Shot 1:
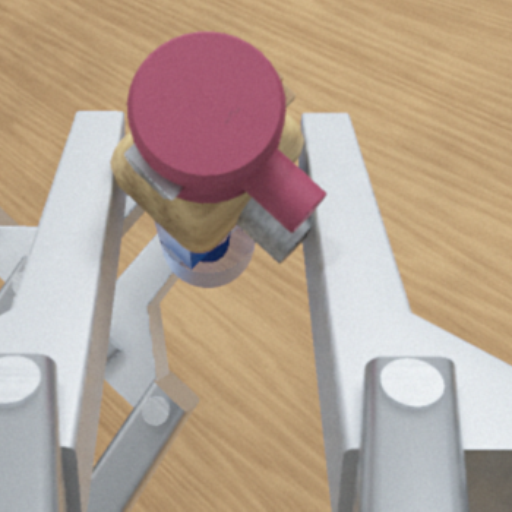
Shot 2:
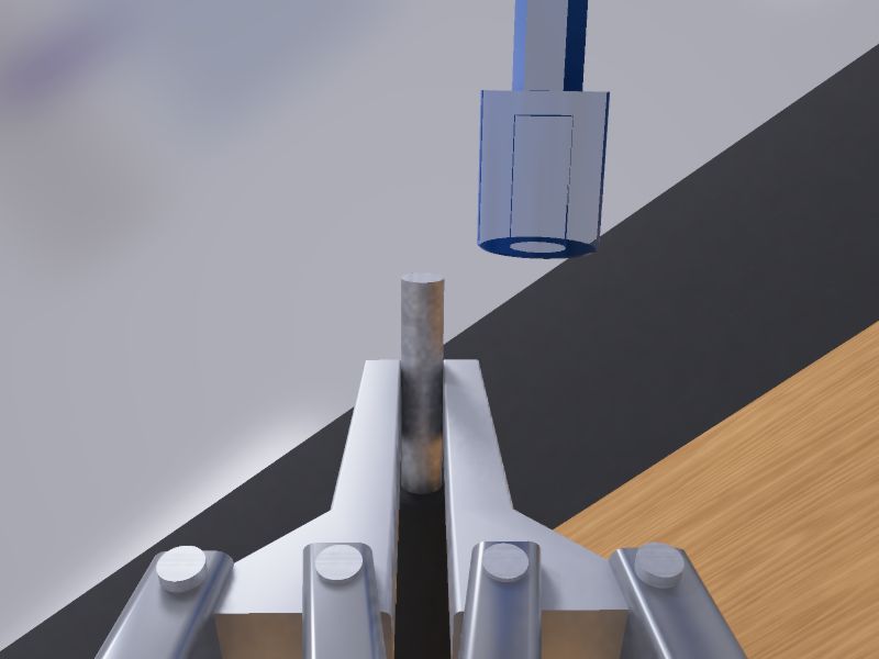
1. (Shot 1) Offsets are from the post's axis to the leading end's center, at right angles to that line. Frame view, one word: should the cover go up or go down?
up

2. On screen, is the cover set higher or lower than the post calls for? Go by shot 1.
lower

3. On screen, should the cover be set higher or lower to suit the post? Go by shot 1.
higher

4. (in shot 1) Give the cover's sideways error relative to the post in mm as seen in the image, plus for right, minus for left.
-1.4 mm

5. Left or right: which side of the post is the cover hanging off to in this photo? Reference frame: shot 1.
left
